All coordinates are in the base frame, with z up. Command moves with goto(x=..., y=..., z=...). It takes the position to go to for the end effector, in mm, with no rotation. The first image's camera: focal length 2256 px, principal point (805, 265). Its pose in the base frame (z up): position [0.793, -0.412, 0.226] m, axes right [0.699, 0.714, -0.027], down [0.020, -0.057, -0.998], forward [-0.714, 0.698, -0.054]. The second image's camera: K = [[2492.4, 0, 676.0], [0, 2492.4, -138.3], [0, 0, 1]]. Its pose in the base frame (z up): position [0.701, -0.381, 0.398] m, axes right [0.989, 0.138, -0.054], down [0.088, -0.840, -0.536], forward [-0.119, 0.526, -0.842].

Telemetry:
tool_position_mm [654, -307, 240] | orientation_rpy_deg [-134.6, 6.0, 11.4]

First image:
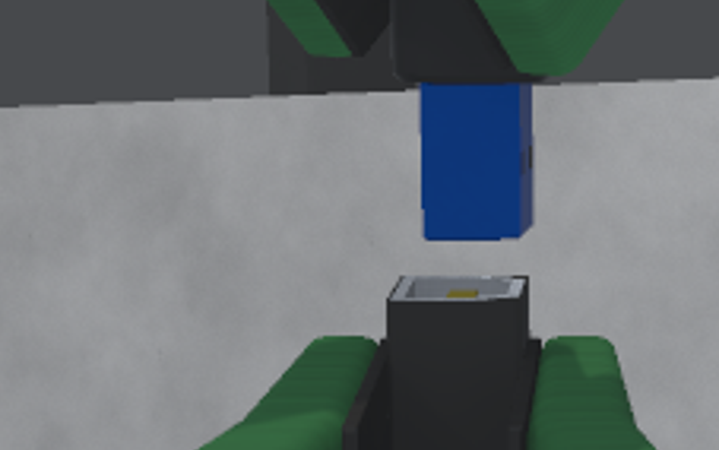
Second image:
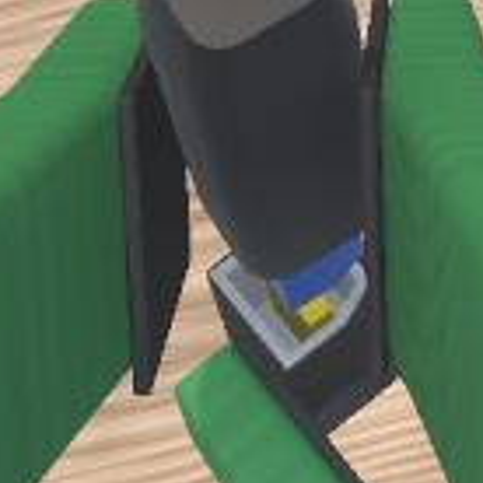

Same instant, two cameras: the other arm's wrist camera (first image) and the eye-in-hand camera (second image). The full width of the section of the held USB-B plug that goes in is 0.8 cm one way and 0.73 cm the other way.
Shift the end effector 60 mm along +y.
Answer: goto(x=654, y=-247, z=240)
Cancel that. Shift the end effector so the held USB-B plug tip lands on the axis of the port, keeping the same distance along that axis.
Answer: goto(x=653, y=-309, z=240)
